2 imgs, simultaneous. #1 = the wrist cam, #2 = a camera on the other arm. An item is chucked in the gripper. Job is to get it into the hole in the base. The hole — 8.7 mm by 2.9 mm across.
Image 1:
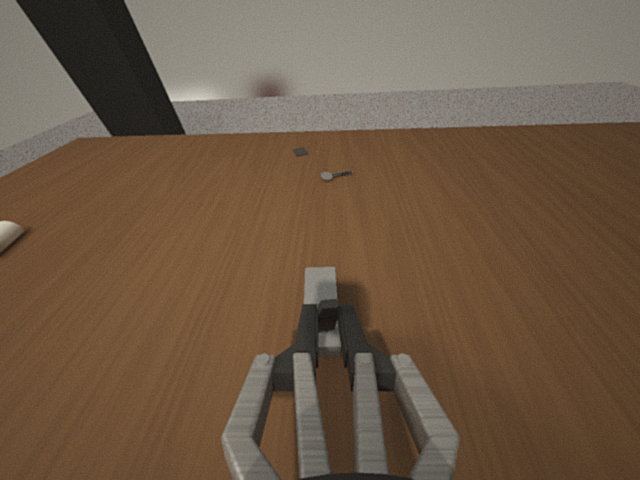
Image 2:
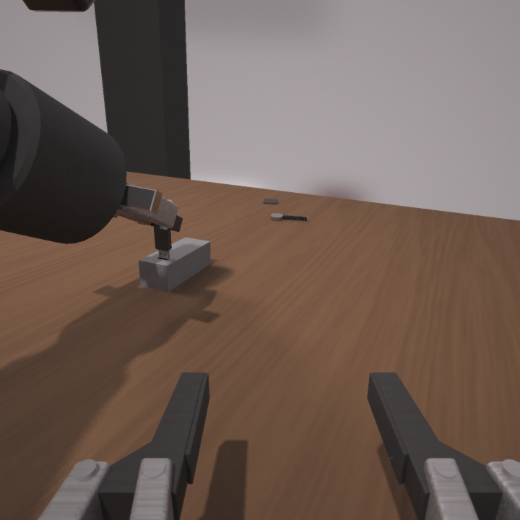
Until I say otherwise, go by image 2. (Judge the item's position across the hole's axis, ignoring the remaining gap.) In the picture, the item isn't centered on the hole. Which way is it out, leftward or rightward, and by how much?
Rightward, 1.2 mm
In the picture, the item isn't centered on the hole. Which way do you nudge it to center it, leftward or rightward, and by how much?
Leftward, 1.2 mm
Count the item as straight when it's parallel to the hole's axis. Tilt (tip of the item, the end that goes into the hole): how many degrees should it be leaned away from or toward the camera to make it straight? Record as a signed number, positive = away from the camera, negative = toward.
-6°
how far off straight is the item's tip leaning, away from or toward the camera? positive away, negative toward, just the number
+6°
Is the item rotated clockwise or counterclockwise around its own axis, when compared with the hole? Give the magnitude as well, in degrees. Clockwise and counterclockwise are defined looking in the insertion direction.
6° counterclockwise
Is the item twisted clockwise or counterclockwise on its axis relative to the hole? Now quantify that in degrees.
6° counterclockwise
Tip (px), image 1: (325, 329)
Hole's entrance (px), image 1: (322, 330)
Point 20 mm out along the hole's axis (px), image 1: (322, 316)
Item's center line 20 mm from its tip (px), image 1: (326, 319)
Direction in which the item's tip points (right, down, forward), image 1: [0.00, 0.62, 0.78]
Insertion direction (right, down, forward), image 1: [0.06, 0.69, 0.72]
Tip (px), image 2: (164, 257)
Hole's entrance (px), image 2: (162, 258)
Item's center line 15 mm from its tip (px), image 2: (162, 238)
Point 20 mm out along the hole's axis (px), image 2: (160, 231)
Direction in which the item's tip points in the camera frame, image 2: [-0.05, 0.90, 0.44]
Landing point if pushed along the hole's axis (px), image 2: (164, 259)
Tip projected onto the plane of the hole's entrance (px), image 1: (325, 330)
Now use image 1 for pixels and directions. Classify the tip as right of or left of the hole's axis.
Right
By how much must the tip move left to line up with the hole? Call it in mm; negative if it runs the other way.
1.6
